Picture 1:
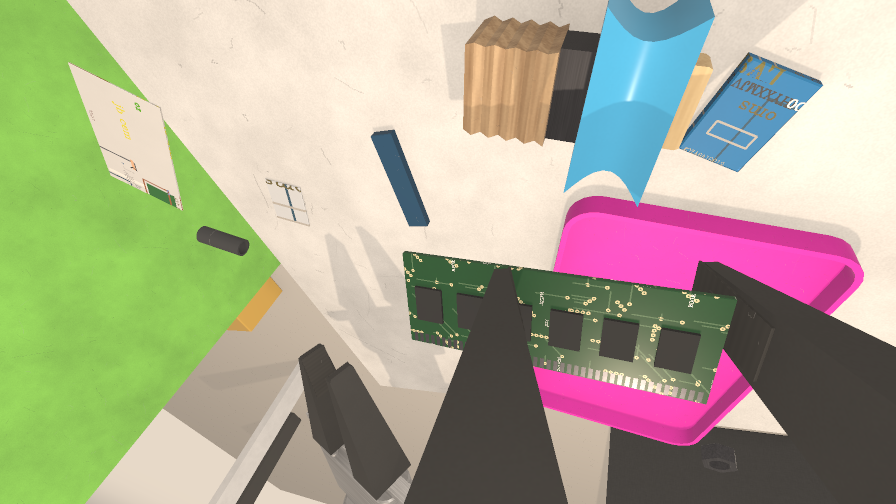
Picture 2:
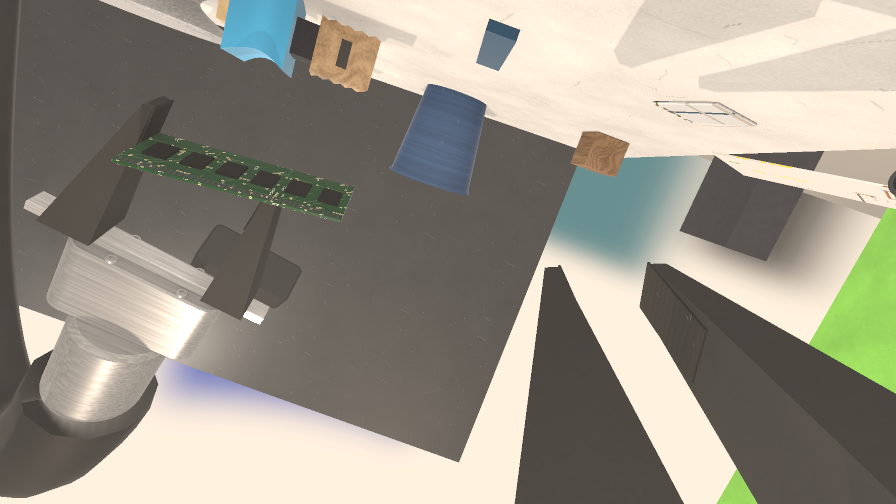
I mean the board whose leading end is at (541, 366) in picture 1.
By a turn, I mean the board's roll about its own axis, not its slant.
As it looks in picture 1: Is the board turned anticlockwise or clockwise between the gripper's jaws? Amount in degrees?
clockwise, 21°
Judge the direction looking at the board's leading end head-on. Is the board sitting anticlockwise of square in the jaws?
yes
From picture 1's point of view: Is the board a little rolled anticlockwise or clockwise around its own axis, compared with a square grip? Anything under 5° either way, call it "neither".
clockwise
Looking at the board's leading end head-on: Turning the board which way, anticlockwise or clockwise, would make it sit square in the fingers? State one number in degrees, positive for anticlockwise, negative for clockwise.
-21
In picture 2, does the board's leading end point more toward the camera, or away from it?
toward
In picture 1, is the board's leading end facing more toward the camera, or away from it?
away
